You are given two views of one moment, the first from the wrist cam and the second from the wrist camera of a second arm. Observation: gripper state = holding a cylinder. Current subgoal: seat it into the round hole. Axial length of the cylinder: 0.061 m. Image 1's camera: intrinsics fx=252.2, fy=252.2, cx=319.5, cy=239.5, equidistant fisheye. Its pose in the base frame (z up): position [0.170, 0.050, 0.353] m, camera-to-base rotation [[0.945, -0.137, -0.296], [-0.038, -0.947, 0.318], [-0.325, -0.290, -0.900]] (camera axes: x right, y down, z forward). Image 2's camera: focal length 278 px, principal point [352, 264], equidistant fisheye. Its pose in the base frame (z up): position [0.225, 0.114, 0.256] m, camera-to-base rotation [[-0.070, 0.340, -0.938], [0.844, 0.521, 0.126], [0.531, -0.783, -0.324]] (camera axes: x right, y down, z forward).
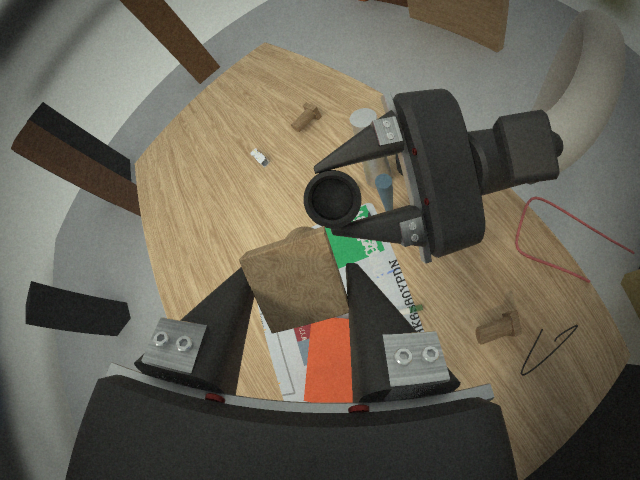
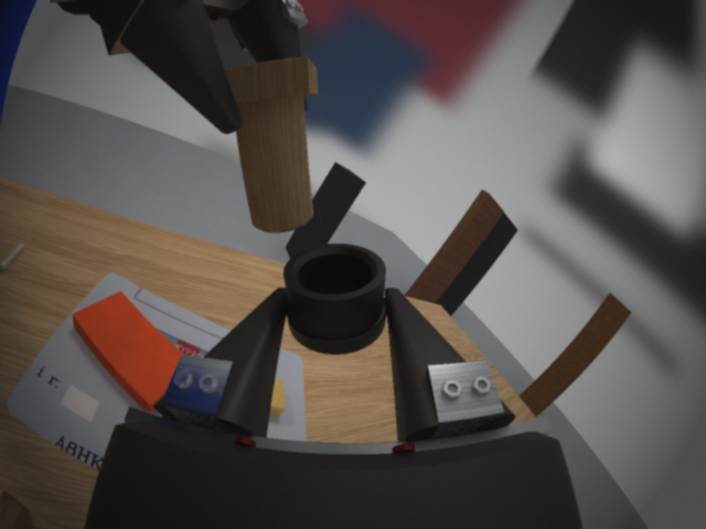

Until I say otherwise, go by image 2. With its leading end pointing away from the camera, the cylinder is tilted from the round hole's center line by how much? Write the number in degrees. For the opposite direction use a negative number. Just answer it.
2
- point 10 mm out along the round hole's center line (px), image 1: [332, 200]
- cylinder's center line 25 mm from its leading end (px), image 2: [274, 162]
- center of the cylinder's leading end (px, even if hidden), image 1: [305, 246]
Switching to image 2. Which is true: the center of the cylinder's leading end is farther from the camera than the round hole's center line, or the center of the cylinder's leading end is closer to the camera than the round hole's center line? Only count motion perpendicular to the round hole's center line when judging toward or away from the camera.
farther
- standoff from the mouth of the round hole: 8 mm
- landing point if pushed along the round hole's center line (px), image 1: [306, 243]
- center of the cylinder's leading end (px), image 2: [283, 220]
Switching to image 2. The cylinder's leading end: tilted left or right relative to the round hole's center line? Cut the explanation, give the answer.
right
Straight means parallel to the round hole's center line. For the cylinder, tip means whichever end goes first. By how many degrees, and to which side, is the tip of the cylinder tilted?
2° to the right
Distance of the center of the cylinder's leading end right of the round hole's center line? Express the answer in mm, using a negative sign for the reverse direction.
-18
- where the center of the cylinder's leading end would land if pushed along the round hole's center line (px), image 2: [285, 238]
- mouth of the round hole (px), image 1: [332, 199]
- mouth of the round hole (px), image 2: [334, 267]
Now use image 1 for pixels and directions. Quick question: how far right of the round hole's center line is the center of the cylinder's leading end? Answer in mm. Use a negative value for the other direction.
-16
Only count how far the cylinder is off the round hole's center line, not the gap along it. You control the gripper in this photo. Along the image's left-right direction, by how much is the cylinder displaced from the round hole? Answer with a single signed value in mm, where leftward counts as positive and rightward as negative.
+16 mm
